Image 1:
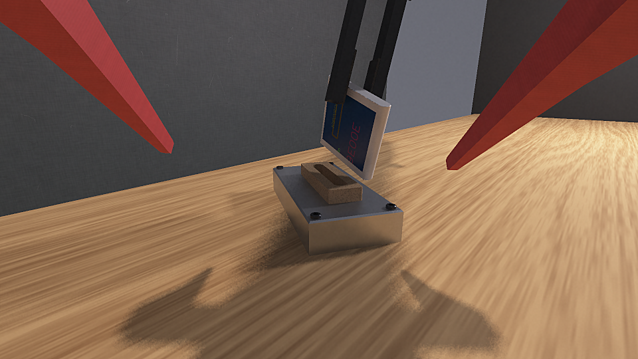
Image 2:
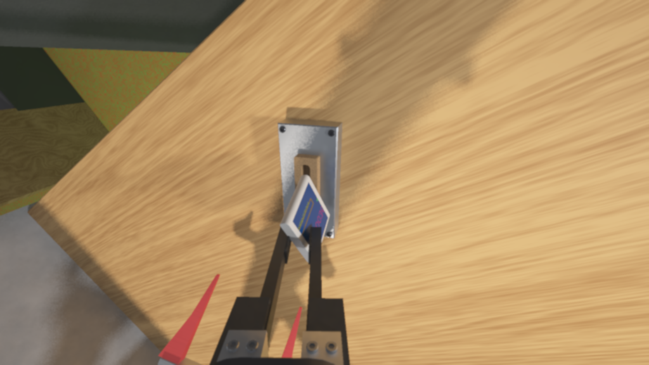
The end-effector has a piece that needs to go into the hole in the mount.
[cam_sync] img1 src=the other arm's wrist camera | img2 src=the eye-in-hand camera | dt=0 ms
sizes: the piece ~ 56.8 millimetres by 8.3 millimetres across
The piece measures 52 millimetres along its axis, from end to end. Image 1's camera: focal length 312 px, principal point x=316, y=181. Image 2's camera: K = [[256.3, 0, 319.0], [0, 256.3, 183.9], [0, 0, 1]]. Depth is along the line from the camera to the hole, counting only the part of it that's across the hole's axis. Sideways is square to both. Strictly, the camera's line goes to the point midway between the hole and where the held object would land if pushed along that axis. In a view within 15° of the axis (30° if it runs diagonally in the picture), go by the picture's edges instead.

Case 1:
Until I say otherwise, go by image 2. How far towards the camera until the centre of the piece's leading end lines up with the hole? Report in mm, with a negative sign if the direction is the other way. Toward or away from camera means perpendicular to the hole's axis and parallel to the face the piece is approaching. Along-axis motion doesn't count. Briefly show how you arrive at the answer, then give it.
Image 2: leading end at x=316, y=197, hole at x=306, y=192
Image 1: leading end at x=344, y=158, hole at x=327, y=173
Let g be the gap along the axis, d the offset away from image 2's camera, and s the offset to the right in image 2
s ≈ 10.6 mm
In image 2 it looks -1.9 mm out along the axis: 0.55 g + 0.84 d - 0.03 s = -1.9
In image 1 it looks 10.8 mm out along the axis: 0.96 g - 0.27 d - 0.05 s = 10.8
Solving: g = 9.5 mm, d = -8.1 mm
Answer: -8.1
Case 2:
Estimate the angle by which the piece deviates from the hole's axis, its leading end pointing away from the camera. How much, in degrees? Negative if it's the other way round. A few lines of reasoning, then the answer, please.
If it were straight, the piece would be seen about 33° from end-on
It's seen about 51° from end-on
Its rear end leans 51 - 33 = 18° further from the camera, so its leading end points nearer to the camera
Answer: -18
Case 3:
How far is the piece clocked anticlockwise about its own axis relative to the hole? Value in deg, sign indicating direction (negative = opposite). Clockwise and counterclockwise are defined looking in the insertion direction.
+17
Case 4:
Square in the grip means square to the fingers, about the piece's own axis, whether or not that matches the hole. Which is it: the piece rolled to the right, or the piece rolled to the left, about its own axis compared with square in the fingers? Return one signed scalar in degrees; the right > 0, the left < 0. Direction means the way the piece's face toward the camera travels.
-23
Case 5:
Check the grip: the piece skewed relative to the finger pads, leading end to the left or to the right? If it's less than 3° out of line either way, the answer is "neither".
right
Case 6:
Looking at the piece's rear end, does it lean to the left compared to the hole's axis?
no
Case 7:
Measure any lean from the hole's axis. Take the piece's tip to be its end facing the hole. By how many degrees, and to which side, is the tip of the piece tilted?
10° to the left
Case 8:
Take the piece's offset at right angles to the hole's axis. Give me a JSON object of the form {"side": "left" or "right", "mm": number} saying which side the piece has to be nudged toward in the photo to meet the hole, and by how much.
{"side": "left", "mm": 10.6}
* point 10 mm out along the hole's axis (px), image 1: x=328, y=160
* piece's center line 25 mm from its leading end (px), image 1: x=350, y=127
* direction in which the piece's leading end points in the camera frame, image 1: [-0.10, 0.80, 0.59]
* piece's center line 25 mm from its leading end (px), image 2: x=308, y=218
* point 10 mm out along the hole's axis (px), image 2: x=302, y=197
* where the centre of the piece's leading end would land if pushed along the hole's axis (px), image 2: x=319, y=192
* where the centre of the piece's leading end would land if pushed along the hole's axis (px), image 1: x=344, y=171
